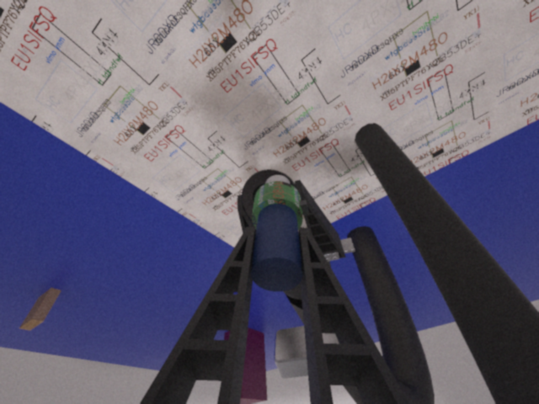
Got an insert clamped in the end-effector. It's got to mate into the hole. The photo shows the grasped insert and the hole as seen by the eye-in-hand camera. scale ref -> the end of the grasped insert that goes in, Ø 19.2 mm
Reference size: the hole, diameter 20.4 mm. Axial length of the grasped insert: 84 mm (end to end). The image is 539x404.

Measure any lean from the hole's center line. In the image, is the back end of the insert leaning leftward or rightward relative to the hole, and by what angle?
Rightward, 5°

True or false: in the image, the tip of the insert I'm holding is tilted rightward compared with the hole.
False

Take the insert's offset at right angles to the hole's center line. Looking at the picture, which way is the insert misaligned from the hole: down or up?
Up

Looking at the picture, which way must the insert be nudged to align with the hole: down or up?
Down

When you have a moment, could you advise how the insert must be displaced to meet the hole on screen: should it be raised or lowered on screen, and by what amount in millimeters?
Lowered, 9.0 mm

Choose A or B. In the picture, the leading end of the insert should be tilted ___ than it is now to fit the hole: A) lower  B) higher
A

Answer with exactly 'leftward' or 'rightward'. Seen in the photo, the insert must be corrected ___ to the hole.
leftward
